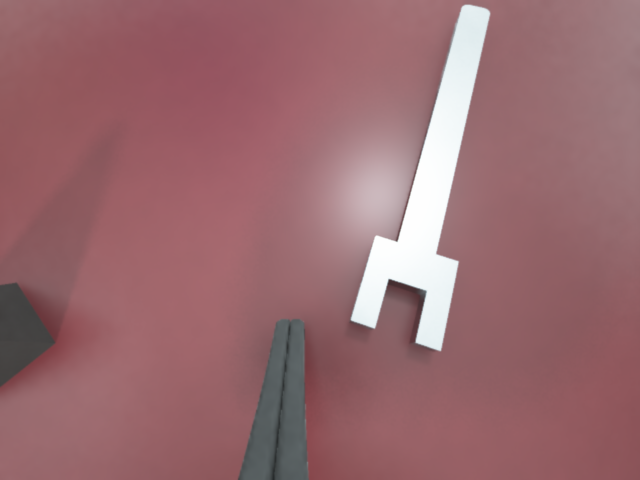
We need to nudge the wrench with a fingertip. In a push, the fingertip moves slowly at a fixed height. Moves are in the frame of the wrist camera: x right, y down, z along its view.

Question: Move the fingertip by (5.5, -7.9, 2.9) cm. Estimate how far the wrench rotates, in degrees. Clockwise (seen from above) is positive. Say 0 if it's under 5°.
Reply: 0
